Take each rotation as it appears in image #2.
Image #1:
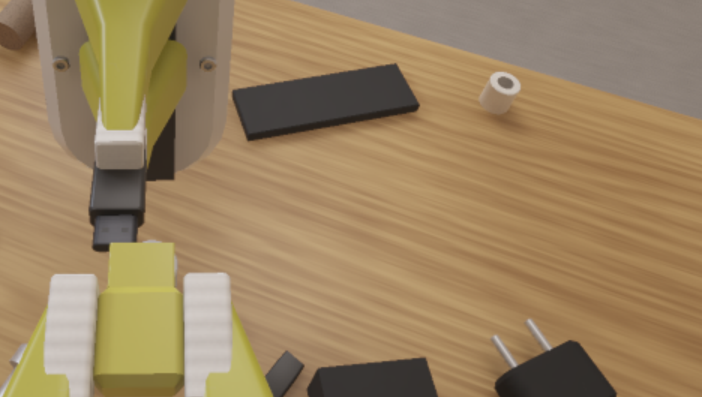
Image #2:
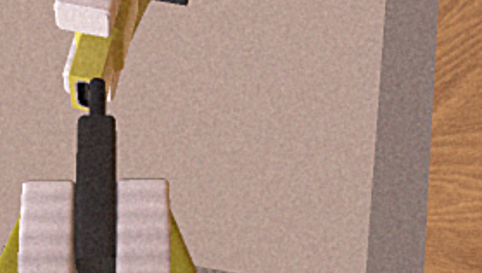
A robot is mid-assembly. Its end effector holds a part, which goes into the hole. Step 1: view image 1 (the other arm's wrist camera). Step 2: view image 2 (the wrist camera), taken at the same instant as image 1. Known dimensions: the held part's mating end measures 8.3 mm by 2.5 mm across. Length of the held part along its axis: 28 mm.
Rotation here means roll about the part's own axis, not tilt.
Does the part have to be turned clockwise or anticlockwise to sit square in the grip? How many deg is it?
0°
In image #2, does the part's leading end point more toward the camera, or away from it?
away
